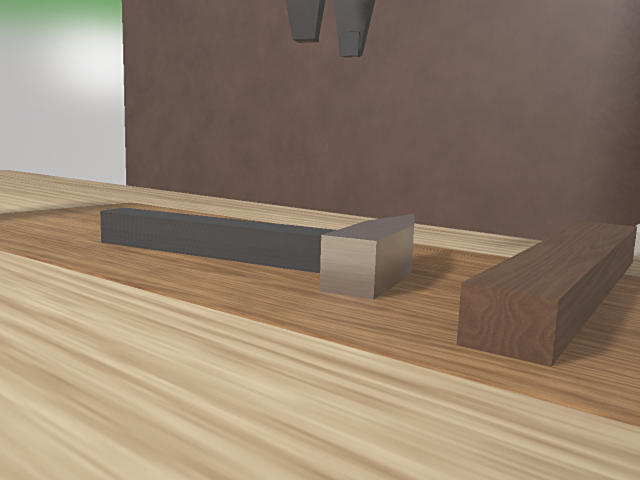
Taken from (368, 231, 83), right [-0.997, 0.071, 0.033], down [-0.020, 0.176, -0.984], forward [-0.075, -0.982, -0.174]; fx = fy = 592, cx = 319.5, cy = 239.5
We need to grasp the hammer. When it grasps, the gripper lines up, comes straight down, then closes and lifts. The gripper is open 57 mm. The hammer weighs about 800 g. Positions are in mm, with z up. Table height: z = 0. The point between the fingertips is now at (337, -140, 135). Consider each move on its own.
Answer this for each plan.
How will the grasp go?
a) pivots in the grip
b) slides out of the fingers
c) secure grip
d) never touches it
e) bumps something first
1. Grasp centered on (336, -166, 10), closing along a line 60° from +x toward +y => e
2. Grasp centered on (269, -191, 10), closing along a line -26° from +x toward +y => d
